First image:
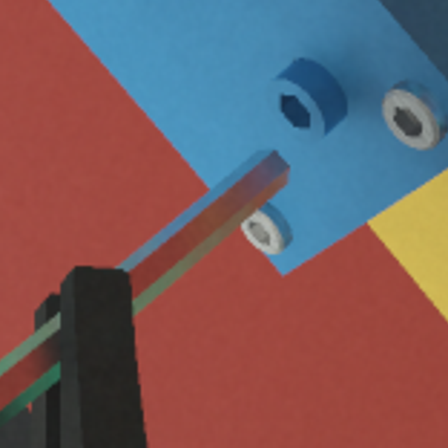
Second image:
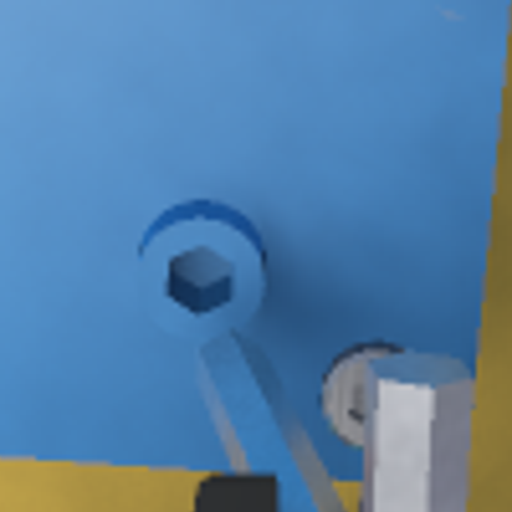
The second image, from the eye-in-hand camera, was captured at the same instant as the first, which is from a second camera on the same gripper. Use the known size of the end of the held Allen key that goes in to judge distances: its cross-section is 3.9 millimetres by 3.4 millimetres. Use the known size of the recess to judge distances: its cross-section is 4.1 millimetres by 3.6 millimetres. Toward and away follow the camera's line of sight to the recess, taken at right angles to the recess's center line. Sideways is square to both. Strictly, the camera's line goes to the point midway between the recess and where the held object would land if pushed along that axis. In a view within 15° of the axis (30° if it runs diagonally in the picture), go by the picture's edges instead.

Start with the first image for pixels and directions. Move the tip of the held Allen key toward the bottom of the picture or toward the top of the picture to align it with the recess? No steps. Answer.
up
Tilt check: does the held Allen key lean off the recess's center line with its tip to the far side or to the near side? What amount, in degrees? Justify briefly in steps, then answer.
If it were straight, the held Allen key would be seen about 59° from end-on
It's seen about 50° from end-on
Its rear end leans 59 - 50 = 9° to the near side, so its tip points to the far side
=> far side, 9 degrees
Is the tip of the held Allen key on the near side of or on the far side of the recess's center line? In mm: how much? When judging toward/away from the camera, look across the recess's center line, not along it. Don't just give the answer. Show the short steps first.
The first image: tip at (274, 165), recess at (294, 111)
The second image: tip at (228, 363), recess at (200, 280)
Let g be the gap along the axis, d the offset away from the first image's camera, and s the offset downward in the first image
s ≈ 2.4 mm
In the first image it looks 4.3 mm out along the axis: 0.84 g + 0.54 d - 0.01 s = 4.3
In the second image it looks 1.8 mm across the axis (right is positive): -1.0 d + 0.02 s = 1.8
Solving: g = 6.3 mm, d = -1.8 mm
=> near side, 1.8 mm
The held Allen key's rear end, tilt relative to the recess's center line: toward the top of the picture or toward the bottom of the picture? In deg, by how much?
up, 1 degree
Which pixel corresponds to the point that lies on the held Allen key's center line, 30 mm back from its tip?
(39, 361)
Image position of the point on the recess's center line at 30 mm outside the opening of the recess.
(56, 316)
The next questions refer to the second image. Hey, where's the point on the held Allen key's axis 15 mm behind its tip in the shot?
(278, 470)
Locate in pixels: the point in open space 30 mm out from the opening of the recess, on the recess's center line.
(185, 499)
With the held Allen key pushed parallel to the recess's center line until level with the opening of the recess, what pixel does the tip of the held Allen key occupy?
(230, 323)
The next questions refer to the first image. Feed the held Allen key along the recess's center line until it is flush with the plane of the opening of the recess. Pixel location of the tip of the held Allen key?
(319, 124)
